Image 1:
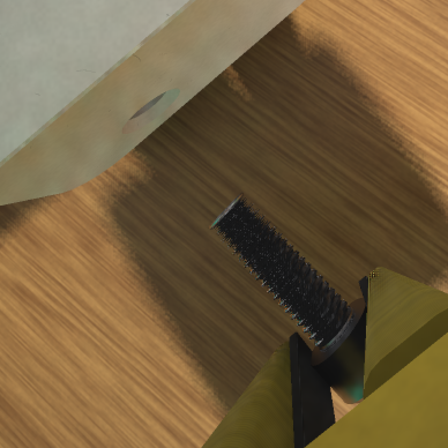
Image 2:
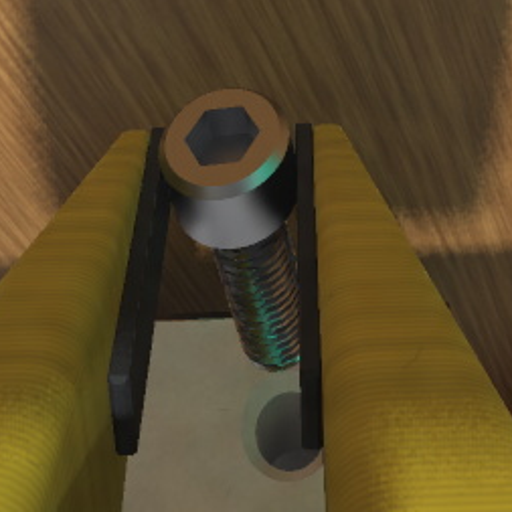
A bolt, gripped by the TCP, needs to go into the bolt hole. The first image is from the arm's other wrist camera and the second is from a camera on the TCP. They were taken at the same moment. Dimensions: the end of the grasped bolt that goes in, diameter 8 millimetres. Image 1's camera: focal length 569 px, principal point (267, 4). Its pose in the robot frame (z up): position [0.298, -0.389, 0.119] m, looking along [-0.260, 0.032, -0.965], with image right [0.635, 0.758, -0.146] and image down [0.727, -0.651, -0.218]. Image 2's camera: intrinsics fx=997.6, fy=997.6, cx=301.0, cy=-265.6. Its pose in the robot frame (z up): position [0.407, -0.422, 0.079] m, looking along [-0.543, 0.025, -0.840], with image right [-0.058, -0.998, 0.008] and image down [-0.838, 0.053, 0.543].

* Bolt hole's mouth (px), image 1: (151, 111)
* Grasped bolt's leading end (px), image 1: (225, 209)
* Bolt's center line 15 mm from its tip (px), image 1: (291, 281)
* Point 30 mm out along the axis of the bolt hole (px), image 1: (263, 259)
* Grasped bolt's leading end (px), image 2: (277, 336)
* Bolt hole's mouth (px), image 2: (289, 423)
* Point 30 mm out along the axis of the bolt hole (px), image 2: (270, 289)
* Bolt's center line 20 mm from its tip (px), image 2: (245, 220)
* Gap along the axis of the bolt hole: 20 mm
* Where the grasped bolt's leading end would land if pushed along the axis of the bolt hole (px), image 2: (289, 423)
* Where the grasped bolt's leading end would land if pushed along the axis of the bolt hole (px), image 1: (151, 111)

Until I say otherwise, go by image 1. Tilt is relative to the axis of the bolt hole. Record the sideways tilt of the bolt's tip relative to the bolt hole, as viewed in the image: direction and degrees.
Left, 6°

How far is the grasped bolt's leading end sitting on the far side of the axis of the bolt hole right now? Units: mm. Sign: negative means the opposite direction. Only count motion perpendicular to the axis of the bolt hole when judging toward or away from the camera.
0

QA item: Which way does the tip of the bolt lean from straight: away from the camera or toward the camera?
The tip leans 3° toward the camera.

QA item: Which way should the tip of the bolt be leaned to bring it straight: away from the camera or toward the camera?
The tip should be leaned 3° away from the camera.

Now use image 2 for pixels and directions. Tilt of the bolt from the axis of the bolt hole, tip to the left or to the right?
Right

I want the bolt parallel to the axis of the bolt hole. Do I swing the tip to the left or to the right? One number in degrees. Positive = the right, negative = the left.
-4
